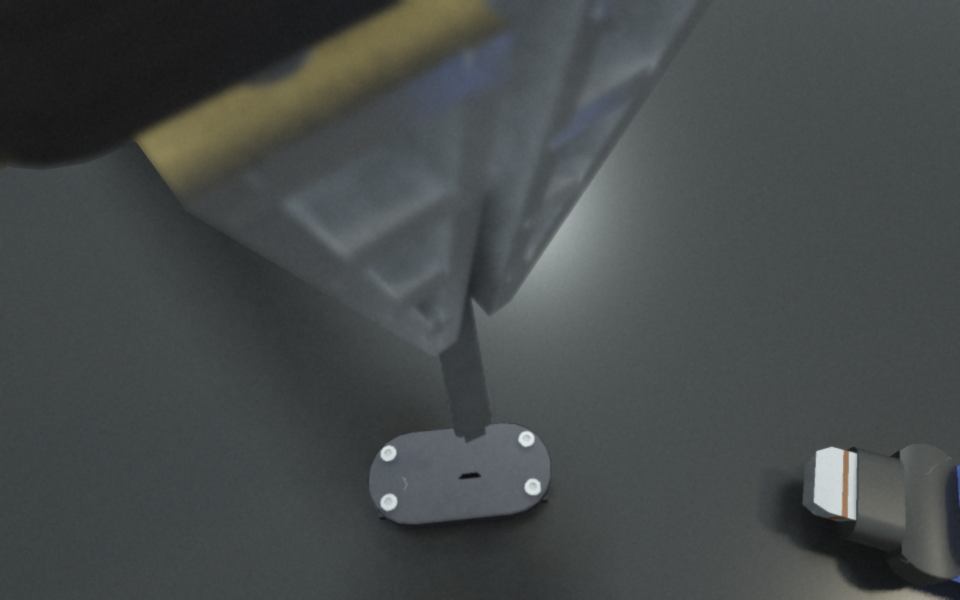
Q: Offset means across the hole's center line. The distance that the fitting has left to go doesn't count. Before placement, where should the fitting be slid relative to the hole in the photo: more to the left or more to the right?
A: It should be slid more to the left.

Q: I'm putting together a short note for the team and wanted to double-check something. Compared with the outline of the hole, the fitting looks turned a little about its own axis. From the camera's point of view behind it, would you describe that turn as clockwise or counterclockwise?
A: Counterclockwise

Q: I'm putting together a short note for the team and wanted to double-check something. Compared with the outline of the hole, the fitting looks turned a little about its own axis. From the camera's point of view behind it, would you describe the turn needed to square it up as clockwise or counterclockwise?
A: Clockwise

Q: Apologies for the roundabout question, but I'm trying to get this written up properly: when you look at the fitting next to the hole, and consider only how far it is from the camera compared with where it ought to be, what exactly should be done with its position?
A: Move it closer to the camera
